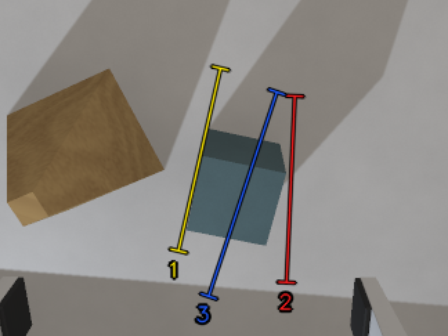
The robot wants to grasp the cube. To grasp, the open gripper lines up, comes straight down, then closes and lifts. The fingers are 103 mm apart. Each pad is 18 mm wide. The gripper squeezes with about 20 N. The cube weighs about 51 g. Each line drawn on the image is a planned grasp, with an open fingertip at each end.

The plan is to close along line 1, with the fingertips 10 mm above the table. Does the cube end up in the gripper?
Yes
